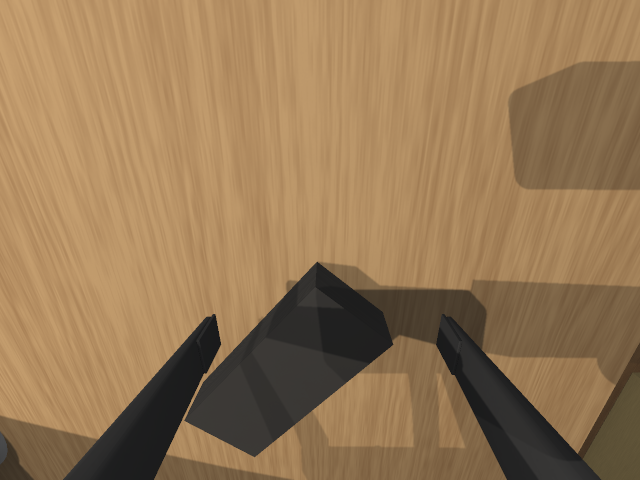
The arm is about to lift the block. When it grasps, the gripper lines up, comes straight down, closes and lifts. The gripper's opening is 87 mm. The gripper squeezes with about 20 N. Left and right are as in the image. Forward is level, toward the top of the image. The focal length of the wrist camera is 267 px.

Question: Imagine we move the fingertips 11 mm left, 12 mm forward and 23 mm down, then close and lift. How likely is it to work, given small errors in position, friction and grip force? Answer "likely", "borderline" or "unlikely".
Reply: unlikely
